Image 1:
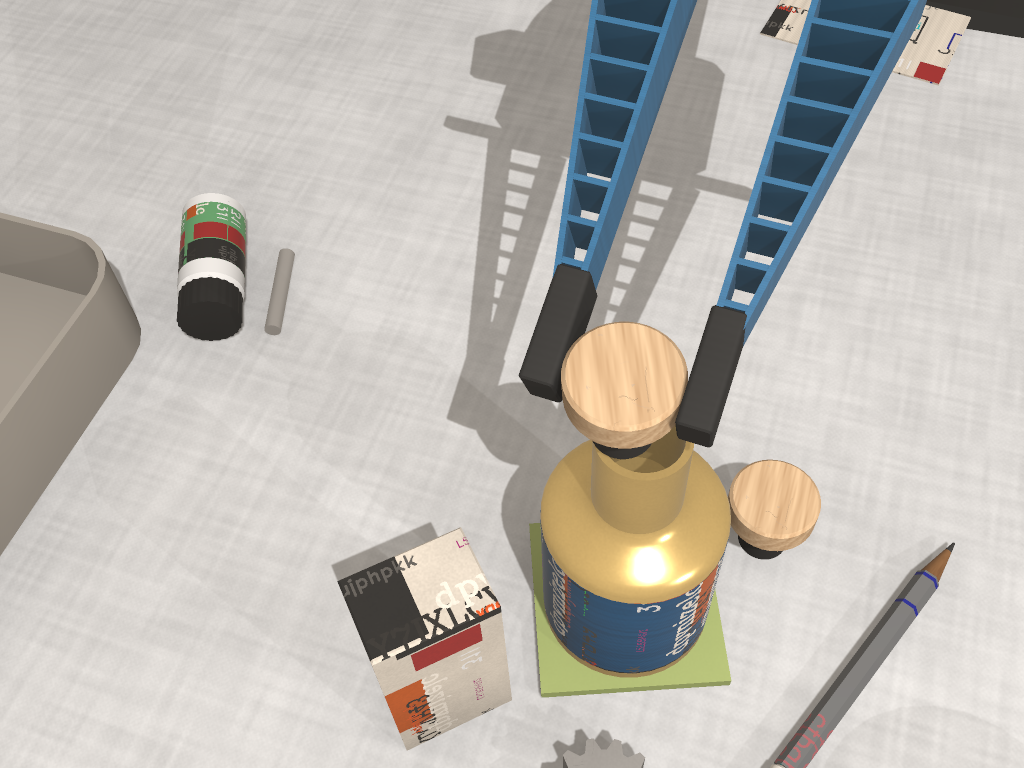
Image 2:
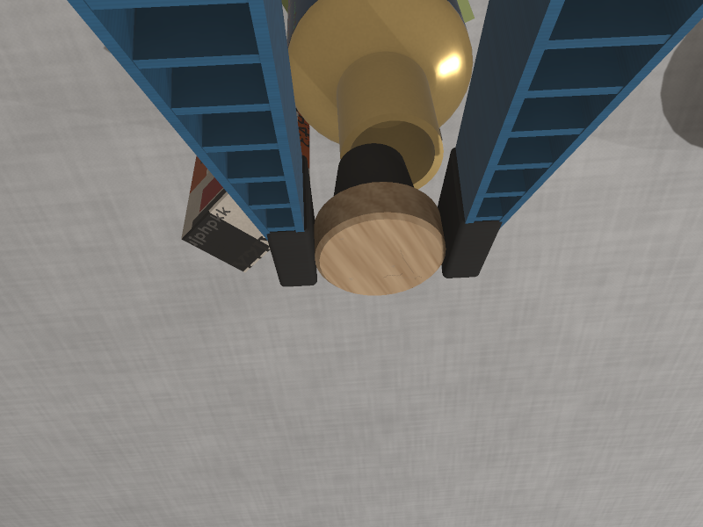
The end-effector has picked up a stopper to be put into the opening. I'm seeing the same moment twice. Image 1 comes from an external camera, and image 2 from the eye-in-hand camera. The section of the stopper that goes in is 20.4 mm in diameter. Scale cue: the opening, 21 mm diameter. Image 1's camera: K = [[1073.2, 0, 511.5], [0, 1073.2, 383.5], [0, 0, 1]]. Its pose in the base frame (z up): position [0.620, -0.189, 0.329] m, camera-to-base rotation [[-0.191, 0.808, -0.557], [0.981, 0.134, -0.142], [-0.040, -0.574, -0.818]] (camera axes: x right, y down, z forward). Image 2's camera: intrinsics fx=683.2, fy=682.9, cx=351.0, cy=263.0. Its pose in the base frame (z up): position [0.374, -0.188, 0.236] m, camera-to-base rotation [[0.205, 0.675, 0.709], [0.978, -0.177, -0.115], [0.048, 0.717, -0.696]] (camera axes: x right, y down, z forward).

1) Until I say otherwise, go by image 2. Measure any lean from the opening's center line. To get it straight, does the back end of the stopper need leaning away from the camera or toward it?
Toward the camera
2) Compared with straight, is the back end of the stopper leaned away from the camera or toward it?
Away from the camera
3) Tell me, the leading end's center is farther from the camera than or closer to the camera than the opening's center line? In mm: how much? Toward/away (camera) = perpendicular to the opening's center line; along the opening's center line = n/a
farther, 0.8 mm
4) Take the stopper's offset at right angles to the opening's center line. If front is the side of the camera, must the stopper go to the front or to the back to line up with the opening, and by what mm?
To the front, 0.8 mm.
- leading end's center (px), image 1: (622, 429)
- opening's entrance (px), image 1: (643, 436)
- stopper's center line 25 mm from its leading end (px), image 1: (624, 380)
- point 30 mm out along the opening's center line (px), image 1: (651, 365)
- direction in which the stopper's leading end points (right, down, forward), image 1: [0.08, 0.49, 0.87]
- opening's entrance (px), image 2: (391, 157)
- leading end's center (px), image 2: (371, 168)
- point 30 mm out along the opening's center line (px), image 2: (404, 242)
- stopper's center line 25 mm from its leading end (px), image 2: (379, 248)
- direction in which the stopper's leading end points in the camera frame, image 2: [-0.05, -0.79, 0.62]
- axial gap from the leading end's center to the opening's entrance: 2.4 mm
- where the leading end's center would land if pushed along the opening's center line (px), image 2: (370, 162)
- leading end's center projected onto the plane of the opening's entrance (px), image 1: (622, 434)
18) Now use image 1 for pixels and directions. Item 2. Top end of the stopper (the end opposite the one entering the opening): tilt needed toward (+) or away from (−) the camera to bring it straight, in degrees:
-6°
